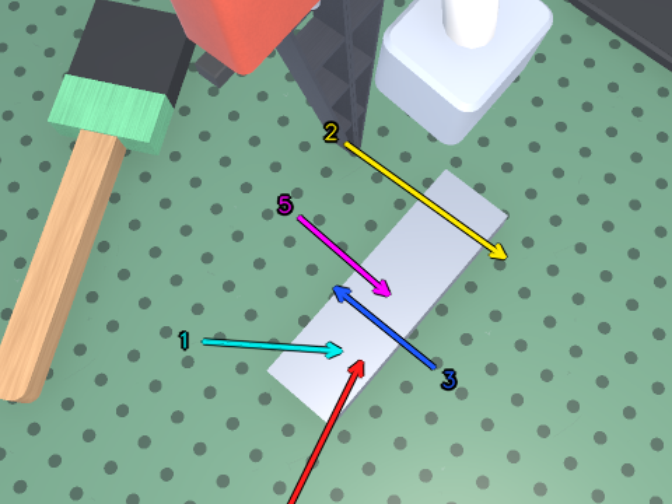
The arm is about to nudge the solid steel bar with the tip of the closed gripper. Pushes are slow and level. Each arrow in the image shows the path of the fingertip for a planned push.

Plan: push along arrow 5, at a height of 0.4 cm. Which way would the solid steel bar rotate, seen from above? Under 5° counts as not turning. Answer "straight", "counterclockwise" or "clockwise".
straight
